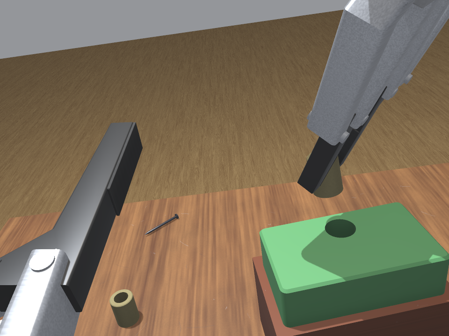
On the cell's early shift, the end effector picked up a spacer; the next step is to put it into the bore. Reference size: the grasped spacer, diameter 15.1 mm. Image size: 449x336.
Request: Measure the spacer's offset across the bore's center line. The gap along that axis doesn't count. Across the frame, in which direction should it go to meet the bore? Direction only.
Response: right
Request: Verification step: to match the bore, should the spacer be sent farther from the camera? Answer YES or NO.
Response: NO
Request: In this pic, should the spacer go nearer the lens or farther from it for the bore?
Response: Nearer
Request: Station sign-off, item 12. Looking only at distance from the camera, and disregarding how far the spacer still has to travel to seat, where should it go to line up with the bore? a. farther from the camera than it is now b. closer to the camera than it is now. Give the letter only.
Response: b
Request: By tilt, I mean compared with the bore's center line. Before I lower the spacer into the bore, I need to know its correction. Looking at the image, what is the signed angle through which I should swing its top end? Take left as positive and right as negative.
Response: -8°
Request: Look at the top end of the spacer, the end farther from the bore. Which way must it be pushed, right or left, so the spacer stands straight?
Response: Right
